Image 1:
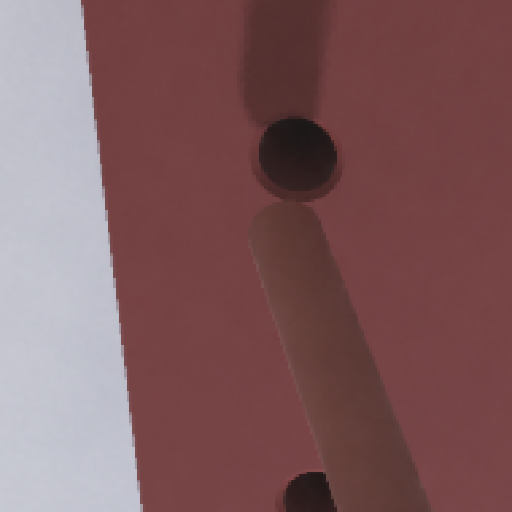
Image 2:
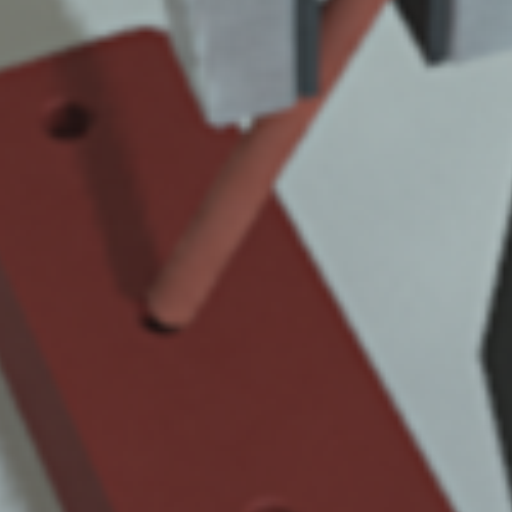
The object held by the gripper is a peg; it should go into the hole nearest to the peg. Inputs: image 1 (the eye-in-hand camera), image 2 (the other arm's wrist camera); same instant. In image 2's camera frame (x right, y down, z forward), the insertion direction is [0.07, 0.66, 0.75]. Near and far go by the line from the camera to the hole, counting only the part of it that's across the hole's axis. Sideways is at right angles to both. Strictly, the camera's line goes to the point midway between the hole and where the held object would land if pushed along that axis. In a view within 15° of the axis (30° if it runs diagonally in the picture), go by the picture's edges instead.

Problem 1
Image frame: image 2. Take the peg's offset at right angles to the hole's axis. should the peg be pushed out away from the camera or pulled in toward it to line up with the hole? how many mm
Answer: pushed out away from the camera, 3.2 mm
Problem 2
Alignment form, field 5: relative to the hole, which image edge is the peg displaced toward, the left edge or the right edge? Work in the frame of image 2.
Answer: Right edge
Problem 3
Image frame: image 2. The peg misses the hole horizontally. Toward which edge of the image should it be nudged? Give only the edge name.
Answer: left
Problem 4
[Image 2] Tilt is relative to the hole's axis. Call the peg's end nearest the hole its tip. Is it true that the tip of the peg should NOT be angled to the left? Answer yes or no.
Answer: yes
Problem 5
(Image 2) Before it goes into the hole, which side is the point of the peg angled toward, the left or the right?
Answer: It's angled toward the left.
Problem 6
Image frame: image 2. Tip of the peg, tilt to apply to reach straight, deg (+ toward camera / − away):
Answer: 2.0°
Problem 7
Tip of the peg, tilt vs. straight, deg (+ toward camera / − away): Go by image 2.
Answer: -2.0°
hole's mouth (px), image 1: (296, 158)
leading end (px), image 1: (284, 233)
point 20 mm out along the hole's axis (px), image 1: (254, 281)
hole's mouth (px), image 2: (163, 309)
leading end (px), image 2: (171, 304)
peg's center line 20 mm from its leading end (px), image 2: (237, 195)
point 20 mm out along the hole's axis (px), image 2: (158, 192)
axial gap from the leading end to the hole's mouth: 5.3 mm
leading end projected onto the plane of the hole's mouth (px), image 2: (172, 334)
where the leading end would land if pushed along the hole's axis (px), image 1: (294, 202)
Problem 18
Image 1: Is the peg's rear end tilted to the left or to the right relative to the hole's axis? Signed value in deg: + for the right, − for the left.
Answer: 19.8
